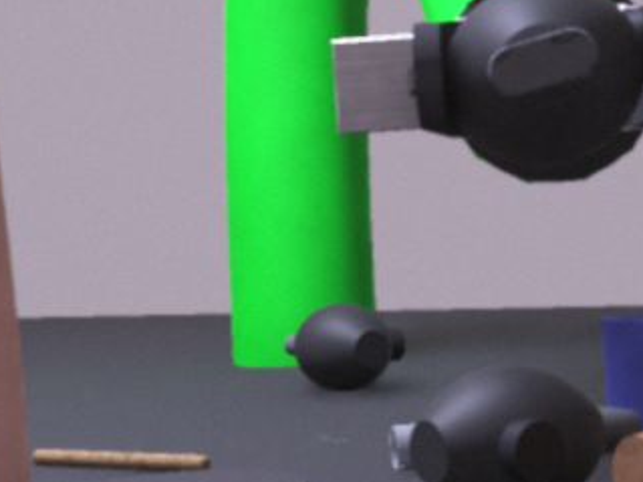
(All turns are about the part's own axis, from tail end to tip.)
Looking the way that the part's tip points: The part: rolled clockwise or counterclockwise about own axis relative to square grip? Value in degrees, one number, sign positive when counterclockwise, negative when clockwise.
-13
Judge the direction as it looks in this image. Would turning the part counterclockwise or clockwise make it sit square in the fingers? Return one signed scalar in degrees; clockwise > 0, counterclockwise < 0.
13
